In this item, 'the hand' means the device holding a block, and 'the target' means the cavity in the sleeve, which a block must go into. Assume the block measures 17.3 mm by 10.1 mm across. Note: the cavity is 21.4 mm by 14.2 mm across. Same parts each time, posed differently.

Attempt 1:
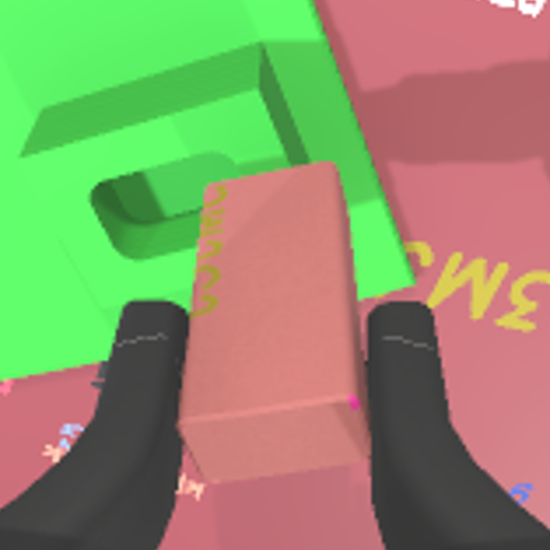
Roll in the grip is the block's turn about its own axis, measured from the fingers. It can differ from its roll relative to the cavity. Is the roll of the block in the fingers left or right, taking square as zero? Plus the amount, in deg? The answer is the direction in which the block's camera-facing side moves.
12° left
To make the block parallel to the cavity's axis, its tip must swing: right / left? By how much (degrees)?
1° right
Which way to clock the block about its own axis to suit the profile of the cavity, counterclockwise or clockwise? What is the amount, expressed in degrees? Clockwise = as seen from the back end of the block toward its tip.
6° counterclockwise

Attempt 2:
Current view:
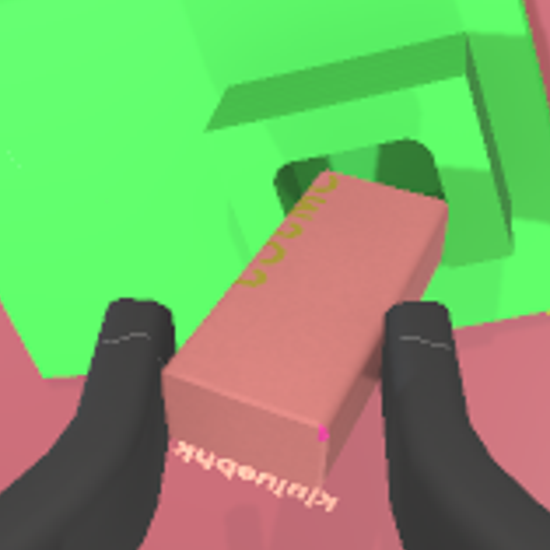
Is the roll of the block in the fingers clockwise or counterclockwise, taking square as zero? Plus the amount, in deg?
4° clockwise
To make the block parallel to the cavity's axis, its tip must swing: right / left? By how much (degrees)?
14° left
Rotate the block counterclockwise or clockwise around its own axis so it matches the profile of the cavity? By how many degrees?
22° counterclockwise
